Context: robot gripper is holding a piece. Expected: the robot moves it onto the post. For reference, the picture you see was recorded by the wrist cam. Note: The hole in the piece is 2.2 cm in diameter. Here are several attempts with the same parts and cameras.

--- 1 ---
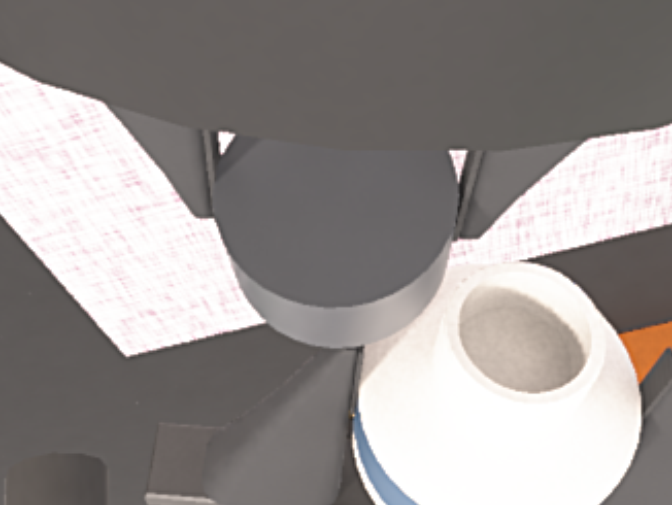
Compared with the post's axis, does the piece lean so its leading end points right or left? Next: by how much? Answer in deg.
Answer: Right, 2 deg

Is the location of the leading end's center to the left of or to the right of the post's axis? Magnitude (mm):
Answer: Left, 24.3 mm

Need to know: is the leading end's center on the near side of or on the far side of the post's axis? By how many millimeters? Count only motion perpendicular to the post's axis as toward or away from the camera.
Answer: Far side, 0.8 mm

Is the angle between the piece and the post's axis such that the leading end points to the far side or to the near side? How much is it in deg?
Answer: Far side, 10 deg
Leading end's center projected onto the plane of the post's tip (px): (336, 274)

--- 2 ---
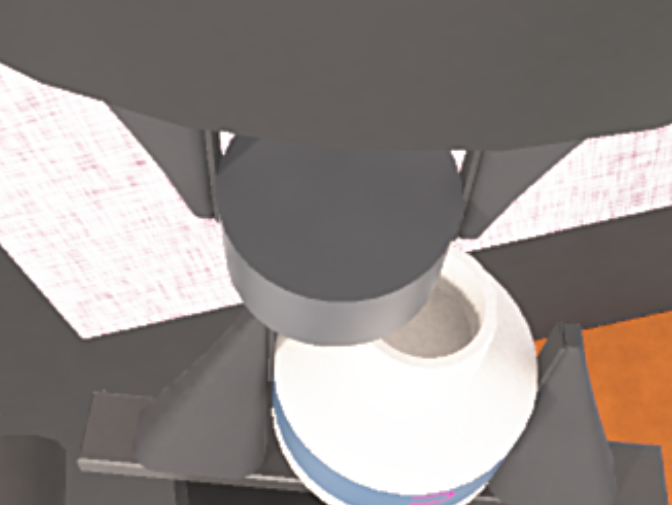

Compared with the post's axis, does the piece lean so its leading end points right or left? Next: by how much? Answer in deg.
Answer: 0 deg

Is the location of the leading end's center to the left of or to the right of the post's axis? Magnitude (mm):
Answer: Left, 12.7 mm

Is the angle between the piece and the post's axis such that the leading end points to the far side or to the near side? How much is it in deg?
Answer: Far side, 6 deg
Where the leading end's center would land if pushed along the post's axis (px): (326, 294)

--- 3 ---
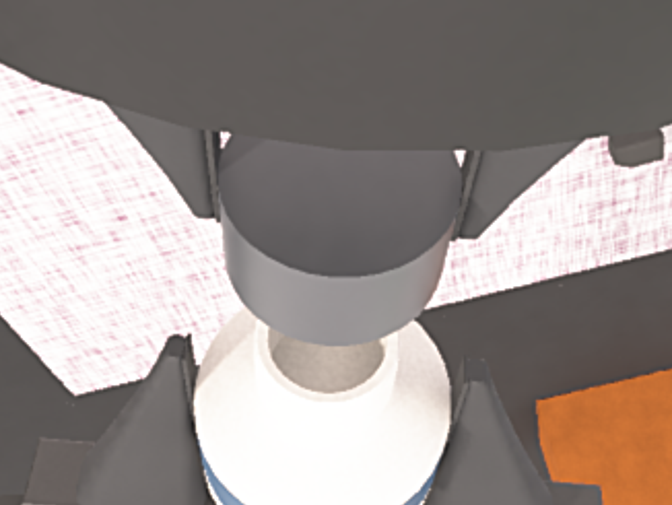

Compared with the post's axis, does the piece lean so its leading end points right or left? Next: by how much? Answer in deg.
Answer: 0 deg

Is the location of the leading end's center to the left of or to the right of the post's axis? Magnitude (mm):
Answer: Left, 0.1 mm

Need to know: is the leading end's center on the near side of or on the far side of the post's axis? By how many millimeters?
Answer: Far side, 0.7 mm

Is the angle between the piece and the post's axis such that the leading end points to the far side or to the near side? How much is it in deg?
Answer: 0 deg
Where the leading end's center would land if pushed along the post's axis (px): (327, 333)

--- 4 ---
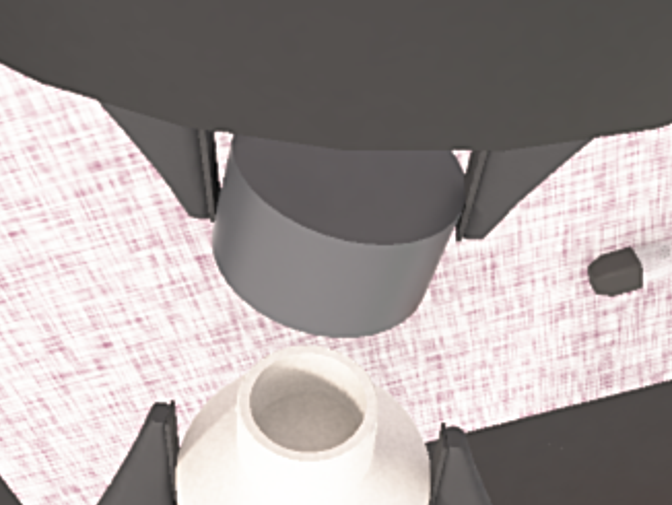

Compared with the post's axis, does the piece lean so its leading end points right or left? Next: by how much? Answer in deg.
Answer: Left, 10 deg

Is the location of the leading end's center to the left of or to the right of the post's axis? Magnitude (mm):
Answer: Right, 0.5 mm

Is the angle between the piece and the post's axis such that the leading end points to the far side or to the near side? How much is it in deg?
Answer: Near side, 3 deg
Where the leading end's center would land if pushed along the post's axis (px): (311, 401)

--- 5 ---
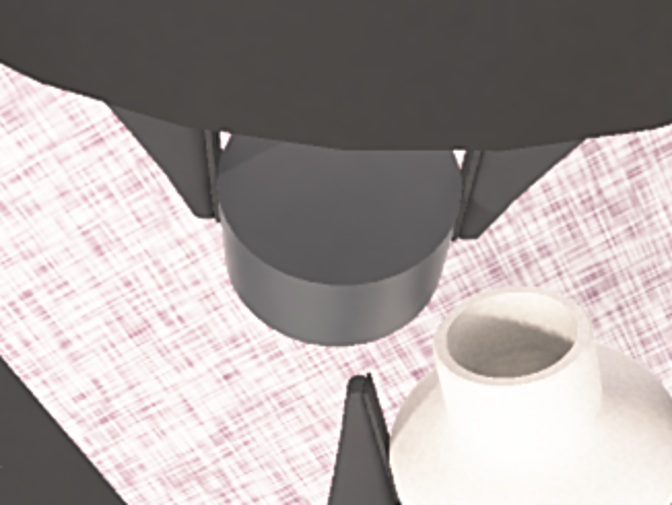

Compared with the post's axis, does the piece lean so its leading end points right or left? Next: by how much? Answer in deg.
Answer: Left, 13 deg

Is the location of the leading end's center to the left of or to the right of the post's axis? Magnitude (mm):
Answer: Left, 18.5 mm

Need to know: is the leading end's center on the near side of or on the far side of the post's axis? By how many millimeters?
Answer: Far side, 1.5 mm

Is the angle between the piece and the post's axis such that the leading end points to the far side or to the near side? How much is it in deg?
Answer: Far side, 27 deg
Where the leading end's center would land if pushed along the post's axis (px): (366, 358)

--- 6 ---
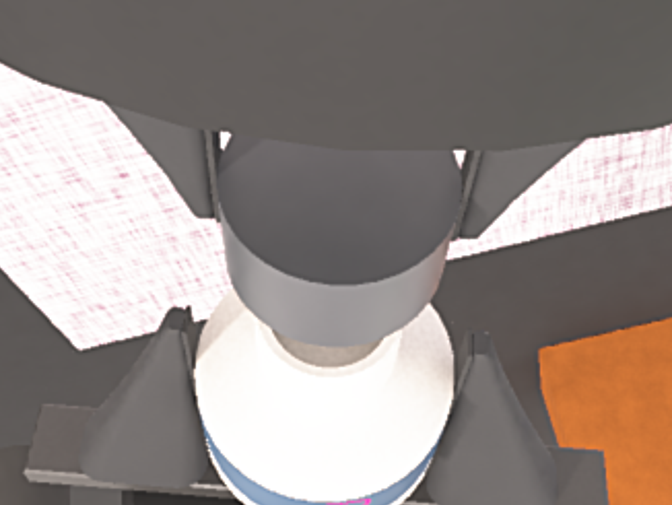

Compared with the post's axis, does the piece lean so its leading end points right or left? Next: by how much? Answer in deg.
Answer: 0 deg

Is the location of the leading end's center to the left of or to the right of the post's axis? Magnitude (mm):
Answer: 0.0 mm

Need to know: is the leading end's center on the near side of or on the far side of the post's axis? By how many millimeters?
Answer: 0.0 mm

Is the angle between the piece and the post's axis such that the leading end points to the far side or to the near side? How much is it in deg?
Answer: 0 deg
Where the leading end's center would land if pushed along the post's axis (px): (329, 311)
